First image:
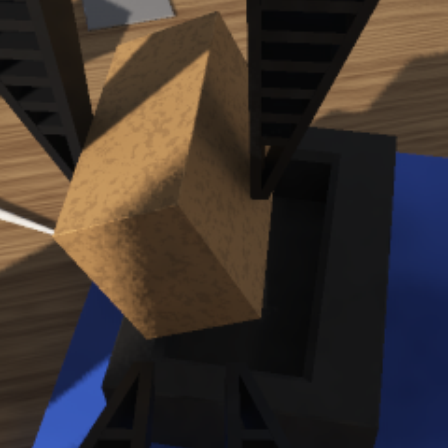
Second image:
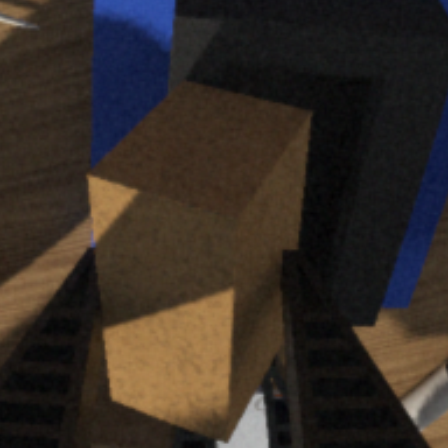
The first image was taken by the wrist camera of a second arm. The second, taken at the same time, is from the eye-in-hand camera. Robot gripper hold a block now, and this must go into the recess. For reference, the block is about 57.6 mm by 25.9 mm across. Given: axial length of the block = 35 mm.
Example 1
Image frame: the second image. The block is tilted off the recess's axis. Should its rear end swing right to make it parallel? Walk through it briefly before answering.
Leading end at [240, 215]
30 mm back along its center line: [175, 309]
If it were straight, that would be at [243, 324]
The difference has a component of 68.0 px left
At about 5.6 px/mm, that's 68.0 / 5.6 = 12.1 mm
Its rear end leans asin(12.1 / 30) = 24° that way, so its leading end points right
Answer: Yes

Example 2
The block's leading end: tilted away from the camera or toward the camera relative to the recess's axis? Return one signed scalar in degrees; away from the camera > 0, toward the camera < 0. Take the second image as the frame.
5

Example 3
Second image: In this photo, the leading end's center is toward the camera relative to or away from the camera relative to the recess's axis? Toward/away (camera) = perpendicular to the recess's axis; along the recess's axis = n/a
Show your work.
The second image: leading end at [240, 215], recess at [277, 200]
The first image: leading end at [219, 222], recess at [255, 245]
Let g be the gap along the axis, d the offset away from the second image's camera, and s the offset to the right in the second image
s ≈ -8.1 mm
In the second image it looks 2.5 mm out along the axis: 0.64 g + 0.77 d + 0.03 s = 2.5
In the first image it looks 5.2 mm out along the axis: 0.61 g - 0.79 d + 0.01 s = 5.2
Solving: g = 6.4 mm, d = -1.7 mm
Answer: Toward

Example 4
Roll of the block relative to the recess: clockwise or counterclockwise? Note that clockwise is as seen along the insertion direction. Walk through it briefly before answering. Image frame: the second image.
Across its leading end, its midline runs from [183, 199] to [299, 232]
Matched to the recess, that would run from [183, 195] to [298, 236]
So it's rolled about 5° counterclockwise
Answer: Counterclockwise

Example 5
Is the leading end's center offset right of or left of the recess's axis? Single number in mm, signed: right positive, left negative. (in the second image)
-8.1

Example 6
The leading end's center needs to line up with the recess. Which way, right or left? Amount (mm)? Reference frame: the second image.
Right, 8.1 mm
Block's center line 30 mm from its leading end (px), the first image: [154, 129]
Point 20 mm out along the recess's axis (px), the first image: [254, 187]
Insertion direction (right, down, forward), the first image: [0.02, 0.66, 0.76]
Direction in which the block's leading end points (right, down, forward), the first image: [0.42, 0.65, 0.64]
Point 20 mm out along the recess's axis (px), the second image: [283, 265]
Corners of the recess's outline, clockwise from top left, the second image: [223, 70], [374, 84], [320, 300], [197, 293]
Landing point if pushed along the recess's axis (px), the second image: [239, 196]
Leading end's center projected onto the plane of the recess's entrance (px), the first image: [220, 240]

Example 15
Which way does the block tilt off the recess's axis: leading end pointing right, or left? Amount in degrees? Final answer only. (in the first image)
Right, 24°

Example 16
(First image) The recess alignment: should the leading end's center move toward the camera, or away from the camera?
Toward
